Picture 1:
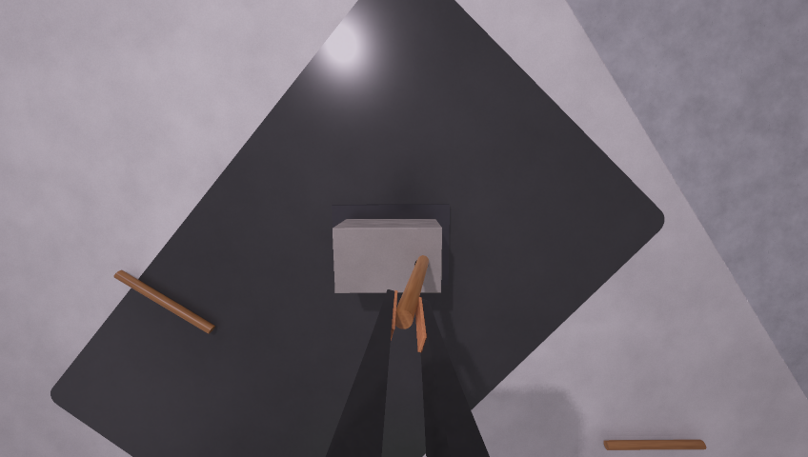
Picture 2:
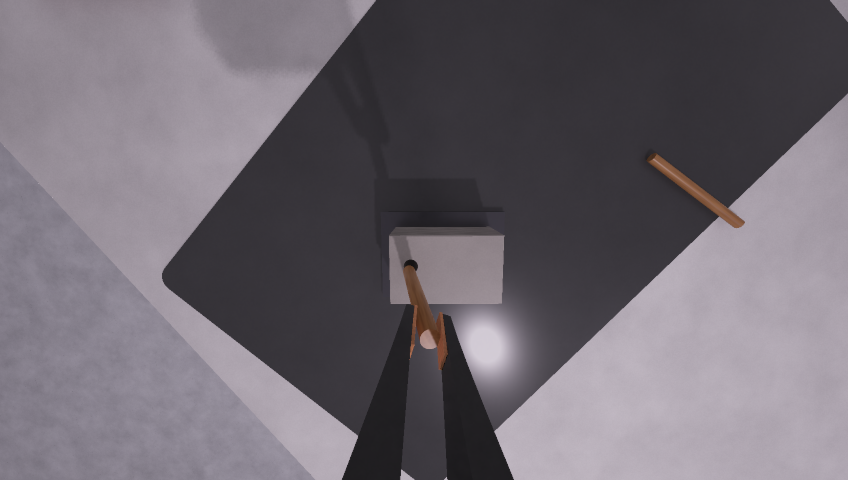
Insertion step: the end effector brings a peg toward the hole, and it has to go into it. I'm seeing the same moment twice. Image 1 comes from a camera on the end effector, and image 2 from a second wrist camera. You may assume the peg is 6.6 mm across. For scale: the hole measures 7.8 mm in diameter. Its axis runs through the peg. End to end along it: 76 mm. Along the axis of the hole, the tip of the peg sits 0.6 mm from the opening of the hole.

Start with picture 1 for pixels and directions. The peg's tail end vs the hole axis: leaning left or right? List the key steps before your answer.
Leading end at [423, 260]
50 mm back along its center line: [412, 291]
If it were straight, that would be at [429, 293]
The difference has a component of 16.5 px left
At about 2.46 px/mm, that's 16.5 / 2.46 = 6.7 mm
Its tail end leans asin(6.7 / 50) = 8° that way, so its leading end points right
So: left
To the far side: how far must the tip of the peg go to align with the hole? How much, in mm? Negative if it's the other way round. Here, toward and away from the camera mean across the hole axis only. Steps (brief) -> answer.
Picture 1: leading end at [423, 260], hole at [421, 265]
Picture 2: leading end at [409, 271], hole at [410, 266]
Let g be the gap along the axis, d the offset away from picture 1's camera, and s the offset to the right in picture 1
s ≈ 1.5 mm
In picture 1 it looks -2.1 mm out along the axis: 0.28 g + 0.96 d - 0.01 s = -2.1
In picture 2 it looks 2.8 mm out along the axis: 0.25 g - 0.9 d + 0.37 s = 2.8
Solving: g = 0.6 mm, d = -2.3 mm
So: +2.3
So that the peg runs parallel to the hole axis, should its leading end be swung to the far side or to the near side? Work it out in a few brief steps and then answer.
Leading end at [423, 260]
50 mm back along its center line: [412, 291]
If it were straight, that would be at [429, 293]
The difference has a component of 5.2 px to the near side
At about 2.34 px/mm, that's 5.2 / 2.34 = 2.2 mm
Its tail end leans asin(2.2 / 50) = 3° that way, so its leading end points to the far side
So: near side
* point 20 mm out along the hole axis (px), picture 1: [423, 276]
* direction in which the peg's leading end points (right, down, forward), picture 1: [0.14, -0.14, 0.98]
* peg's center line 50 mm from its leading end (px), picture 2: [420, 306]
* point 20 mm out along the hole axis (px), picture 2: [408, 276]
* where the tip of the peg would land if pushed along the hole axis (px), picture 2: [409, 271]
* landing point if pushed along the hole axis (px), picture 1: [423, 260]
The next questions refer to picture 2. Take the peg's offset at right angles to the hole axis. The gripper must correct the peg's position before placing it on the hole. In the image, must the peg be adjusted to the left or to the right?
To the right
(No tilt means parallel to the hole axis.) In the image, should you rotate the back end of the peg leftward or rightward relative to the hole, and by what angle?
Leftward, 8°
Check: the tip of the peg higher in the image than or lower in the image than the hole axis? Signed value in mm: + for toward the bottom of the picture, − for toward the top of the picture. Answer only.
+2.6
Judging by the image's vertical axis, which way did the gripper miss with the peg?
Down
